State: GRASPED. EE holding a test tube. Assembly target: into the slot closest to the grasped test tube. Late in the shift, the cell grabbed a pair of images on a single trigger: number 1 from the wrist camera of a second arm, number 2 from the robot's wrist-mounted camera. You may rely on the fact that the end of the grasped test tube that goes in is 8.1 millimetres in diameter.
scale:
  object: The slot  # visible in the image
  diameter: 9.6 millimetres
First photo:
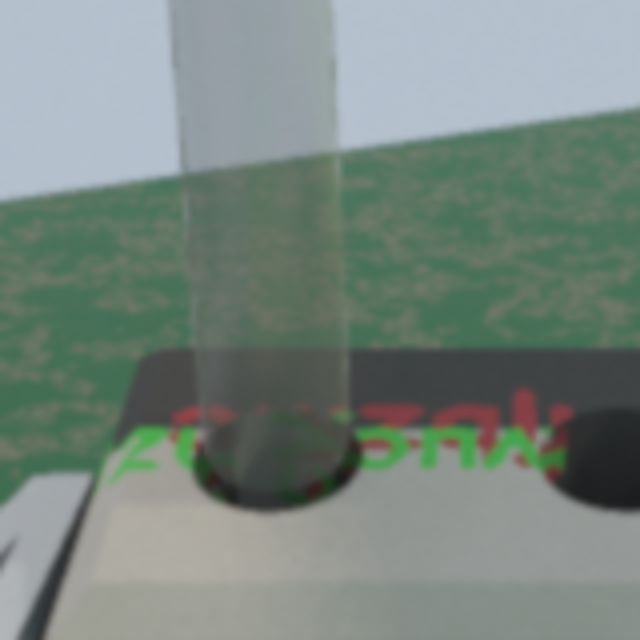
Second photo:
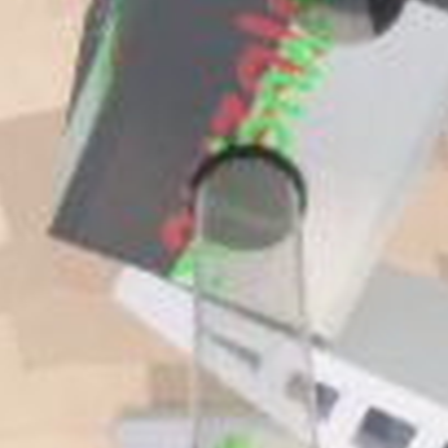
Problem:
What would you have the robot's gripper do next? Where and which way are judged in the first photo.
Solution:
It's lined up and straight, so guide it straight in.

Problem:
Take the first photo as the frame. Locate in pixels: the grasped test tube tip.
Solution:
(277, 450)

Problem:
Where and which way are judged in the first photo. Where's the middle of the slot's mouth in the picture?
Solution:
(278, 458)

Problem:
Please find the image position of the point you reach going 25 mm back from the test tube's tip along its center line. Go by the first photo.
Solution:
(253, 37)

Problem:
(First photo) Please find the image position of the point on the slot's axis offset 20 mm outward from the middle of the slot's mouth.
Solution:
(258, 136)

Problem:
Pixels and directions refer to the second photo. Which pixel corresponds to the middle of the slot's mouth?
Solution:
(247, 197)

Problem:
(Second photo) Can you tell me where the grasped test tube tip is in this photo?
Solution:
(247, 201)

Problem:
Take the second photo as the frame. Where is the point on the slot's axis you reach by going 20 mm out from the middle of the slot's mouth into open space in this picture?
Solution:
(251, 332)

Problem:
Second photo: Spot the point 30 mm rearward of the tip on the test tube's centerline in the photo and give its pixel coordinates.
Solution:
(253, 419)

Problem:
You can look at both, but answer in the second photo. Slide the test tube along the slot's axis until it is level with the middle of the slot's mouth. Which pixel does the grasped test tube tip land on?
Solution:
(247, 197)

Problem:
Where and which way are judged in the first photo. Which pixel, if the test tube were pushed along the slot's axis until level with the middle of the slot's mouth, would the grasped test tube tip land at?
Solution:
(278, 458)

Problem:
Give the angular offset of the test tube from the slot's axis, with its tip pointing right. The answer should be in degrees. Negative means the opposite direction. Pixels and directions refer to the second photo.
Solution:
0

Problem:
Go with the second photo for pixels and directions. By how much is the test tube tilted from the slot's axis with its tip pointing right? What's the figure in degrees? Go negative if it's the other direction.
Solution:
0
